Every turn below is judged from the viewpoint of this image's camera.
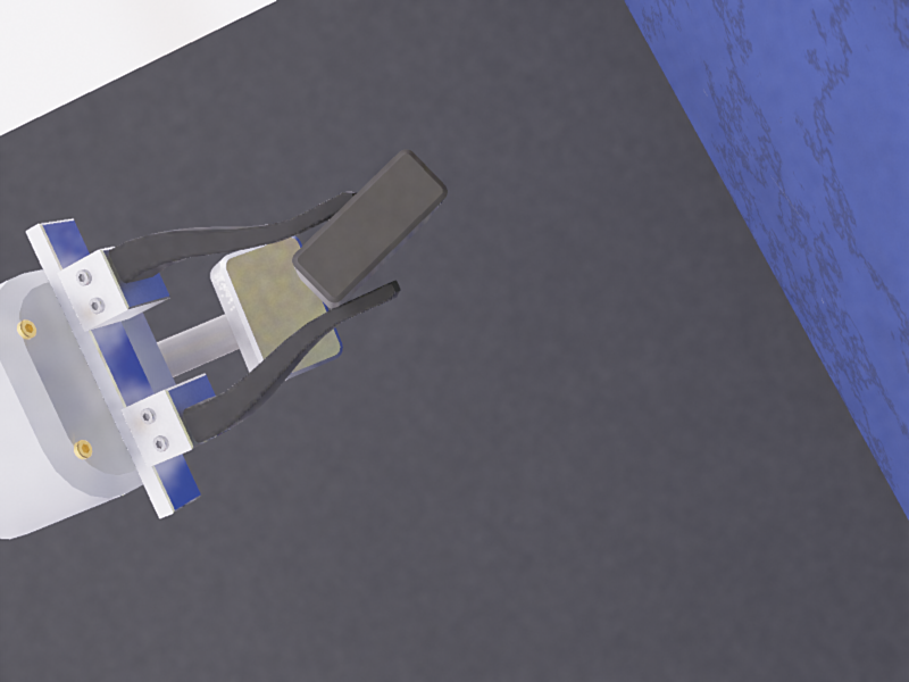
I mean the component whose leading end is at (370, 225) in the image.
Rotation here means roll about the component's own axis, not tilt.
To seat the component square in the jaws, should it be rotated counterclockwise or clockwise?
clockwise
